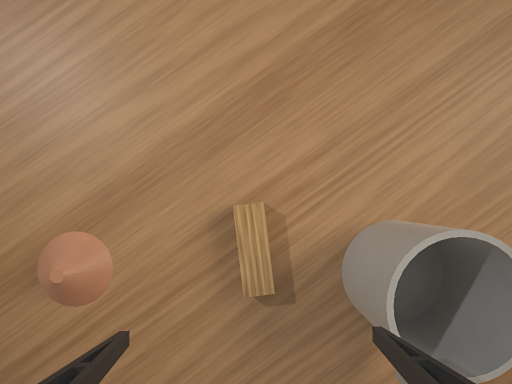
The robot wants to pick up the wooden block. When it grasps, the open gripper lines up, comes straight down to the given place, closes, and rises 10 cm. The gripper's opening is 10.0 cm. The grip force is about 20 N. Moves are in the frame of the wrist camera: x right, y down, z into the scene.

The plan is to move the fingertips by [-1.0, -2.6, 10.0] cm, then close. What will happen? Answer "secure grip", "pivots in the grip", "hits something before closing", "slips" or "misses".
secure grip

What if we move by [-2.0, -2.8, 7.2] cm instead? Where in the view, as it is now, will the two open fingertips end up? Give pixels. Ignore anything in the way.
[140, 242] and [300, 240]

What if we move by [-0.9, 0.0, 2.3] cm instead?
[129, 316] and [337, 313]

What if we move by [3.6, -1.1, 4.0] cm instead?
[226, 284] and [414, 281]

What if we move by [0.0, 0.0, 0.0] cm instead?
[129, 338] and [372, 333]

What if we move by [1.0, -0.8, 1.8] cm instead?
[166, 303] and [381, 299]

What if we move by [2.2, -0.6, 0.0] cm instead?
[184, 323] and [426, 319]

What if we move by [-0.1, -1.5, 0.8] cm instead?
[133, 296] and [363, 292]
